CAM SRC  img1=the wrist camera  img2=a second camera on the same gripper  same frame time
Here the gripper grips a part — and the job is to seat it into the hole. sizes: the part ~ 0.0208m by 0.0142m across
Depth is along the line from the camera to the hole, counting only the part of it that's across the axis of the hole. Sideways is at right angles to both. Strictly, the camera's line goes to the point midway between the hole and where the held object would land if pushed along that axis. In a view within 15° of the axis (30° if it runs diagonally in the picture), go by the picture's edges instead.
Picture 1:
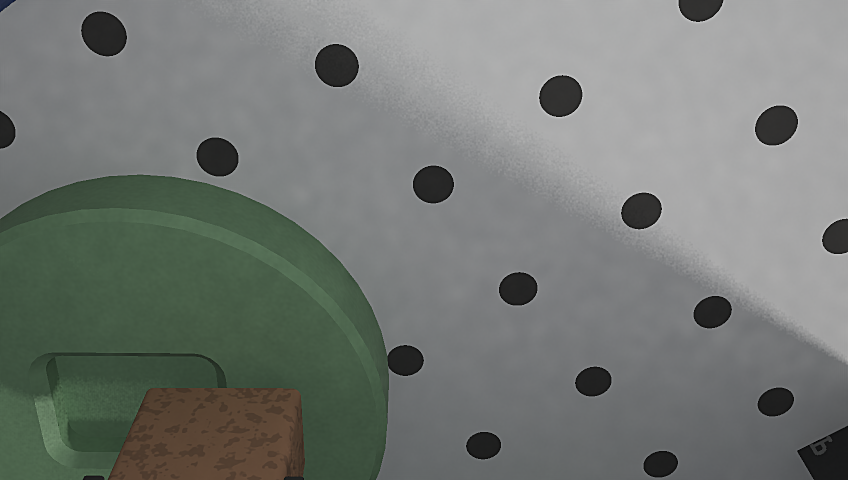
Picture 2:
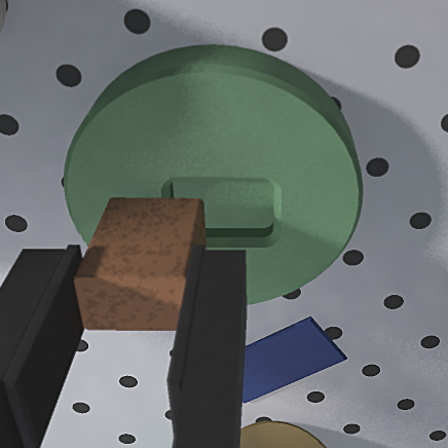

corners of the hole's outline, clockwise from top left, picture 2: [167, 182], [274, 183], [273, 242], [173, 241]
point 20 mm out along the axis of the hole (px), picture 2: [213, 279]
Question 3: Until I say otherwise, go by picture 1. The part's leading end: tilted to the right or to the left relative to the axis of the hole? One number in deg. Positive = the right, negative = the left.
0
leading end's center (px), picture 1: [227, 428]
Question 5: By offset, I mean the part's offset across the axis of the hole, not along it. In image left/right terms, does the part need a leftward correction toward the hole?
Yes
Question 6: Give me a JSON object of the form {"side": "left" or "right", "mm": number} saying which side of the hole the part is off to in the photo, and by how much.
{"side": "right", "mm": 12.8}
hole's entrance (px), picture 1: [133, 413]
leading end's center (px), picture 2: [158, 222]
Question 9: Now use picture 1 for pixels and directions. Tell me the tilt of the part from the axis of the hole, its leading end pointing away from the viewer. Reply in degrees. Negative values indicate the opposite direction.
0
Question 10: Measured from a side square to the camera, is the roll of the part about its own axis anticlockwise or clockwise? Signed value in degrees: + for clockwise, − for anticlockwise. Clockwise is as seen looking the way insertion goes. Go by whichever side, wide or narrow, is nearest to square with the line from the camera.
-17
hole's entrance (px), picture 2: [222, 213]
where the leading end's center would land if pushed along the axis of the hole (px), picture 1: [232, 413]
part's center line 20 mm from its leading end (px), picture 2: [138, 291]
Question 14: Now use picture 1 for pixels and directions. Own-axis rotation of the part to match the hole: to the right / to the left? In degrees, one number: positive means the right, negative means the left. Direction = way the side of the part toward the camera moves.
0
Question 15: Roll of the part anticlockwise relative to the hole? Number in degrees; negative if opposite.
0
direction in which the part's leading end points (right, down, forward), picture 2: [-0.01, -0.45, 0.89]
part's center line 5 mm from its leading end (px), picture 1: [220, 452]
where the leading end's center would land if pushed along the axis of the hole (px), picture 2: [161, 213]
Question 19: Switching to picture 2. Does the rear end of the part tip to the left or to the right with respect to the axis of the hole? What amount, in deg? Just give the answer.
0 degrees
